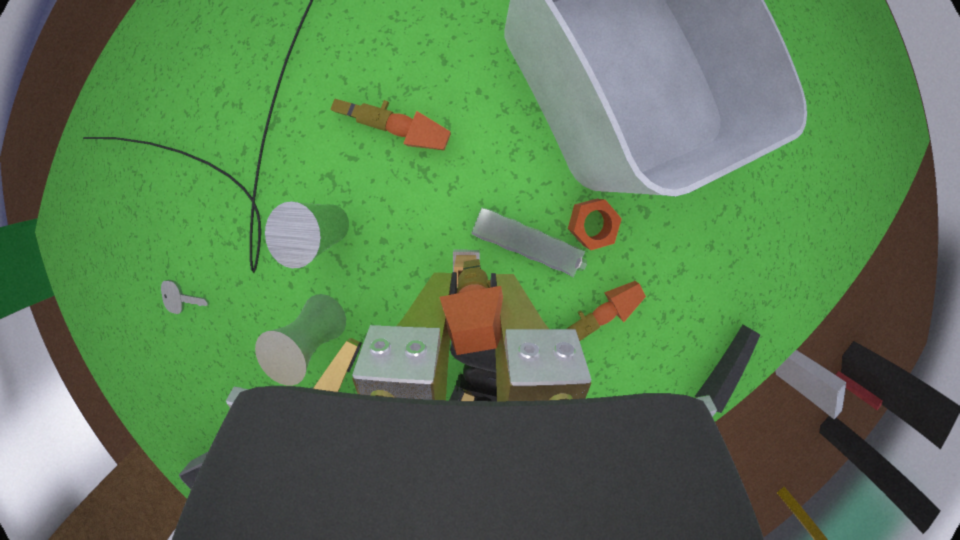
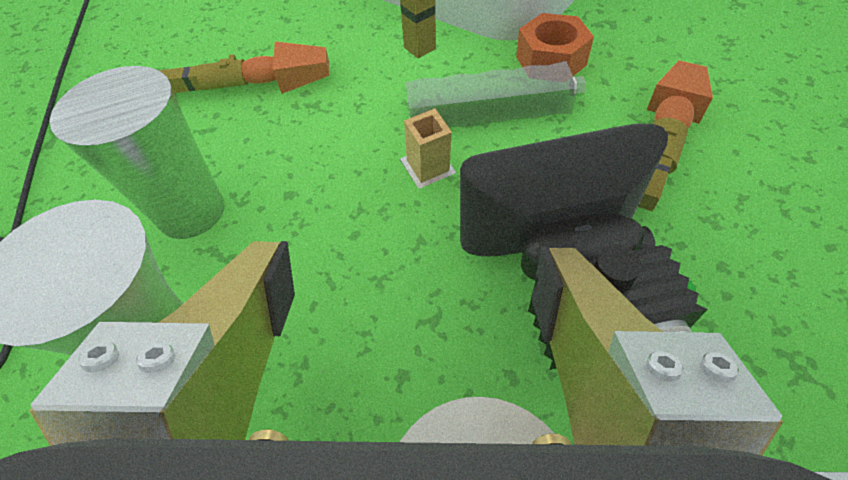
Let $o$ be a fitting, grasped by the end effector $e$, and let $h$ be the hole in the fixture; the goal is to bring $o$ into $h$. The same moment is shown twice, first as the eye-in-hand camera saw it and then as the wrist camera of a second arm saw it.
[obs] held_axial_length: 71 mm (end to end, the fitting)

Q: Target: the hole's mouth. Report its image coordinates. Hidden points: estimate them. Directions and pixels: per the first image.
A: [465, 277]

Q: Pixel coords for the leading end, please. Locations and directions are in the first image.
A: [472, 267]

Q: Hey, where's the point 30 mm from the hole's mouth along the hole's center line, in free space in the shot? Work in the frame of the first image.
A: [462, 302]

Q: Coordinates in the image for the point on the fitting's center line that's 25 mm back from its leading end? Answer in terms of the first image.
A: [473, 284]

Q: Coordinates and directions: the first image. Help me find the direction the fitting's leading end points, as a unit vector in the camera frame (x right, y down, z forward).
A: [-0.03, -0.27, 0.96]

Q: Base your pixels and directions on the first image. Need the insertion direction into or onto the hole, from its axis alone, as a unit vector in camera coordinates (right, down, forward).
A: [-0.01, -0.34, 0.94]

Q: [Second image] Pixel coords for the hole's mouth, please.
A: [427, 126]

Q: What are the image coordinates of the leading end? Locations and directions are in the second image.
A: [419, 48]

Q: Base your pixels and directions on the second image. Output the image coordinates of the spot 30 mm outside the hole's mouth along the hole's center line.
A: [427, 51]

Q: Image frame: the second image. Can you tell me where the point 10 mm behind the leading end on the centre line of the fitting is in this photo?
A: [418, 18]

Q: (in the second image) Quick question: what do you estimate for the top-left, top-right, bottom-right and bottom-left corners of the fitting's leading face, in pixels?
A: [403, 48], [421, 38], [436, 49], [417, 59]

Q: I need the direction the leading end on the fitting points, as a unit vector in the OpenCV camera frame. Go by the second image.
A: [0.03, 0.55, 0.84]

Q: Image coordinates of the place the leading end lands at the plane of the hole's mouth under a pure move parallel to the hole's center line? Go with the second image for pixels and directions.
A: [421, 97]

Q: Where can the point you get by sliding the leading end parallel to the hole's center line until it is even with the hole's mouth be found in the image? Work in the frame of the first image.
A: [473, 254]

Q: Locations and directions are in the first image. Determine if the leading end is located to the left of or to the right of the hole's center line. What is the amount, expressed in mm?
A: 3.4 mm right

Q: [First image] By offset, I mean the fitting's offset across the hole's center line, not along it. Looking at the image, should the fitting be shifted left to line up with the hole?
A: Yes

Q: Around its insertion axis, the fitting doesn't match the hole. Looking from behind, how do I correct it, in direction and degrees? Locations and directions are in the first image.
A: Clockwise by 12°

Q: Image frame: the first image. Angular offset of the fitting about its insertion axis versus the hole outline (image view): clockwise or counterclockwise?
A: counterclockwise

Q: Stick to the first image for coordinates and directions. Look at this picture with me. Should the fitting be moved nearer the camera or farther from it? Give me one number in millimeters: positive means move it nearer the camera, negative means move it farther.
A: -12.7 mm

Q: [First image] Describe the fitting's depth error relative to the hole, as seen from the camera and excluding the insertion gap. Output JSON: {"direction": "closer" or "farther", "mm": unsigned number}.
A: {"direction": "closer", "mm": 12.7}

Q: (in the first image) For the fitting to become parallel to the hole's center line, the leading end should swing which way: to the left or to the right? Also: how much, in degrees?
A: 1° right

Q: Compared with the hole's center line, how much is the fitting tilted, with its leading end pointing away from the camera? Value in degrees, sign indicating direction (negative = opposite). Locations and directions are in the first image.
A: +4

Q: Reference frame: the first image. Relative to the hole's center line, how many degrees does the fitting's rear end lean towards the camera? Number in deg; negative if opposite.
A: +4

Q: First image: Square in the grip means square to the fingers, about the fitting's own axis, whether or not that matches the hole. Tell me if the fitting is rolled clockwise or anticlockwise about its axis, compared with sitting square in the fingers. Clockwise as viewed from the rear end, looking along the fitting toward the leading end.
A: anticlockwise

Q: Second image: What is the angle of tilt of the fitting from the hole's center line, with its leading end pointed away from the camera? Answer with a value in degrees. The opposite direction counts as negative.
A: -4

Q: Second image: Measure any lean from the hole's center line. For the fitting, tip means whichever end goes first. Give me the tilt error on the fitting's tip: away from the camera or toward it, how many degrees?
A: Toward the camera, 4°
